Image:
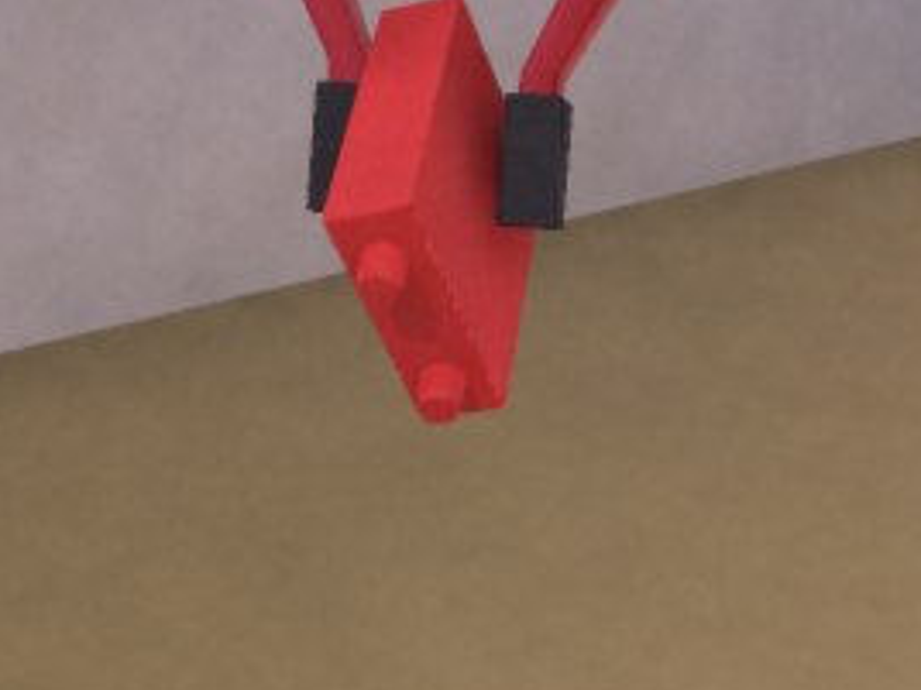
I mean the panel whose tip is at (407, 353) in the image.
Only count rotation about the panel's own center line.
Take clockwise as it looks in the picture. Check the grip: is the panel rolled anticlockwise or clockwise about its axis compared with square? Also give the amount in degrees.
anticlockwise, 18.5 degrees

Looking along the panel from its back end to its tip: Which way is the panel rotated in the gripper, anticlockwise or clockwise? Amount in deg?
clockwise, 18.5 degrees

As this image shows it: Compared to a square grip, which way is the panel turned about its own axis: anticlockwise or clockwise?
anticlockwise

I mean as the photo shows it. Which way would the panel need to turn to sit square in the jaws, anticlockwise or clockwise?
clockwise
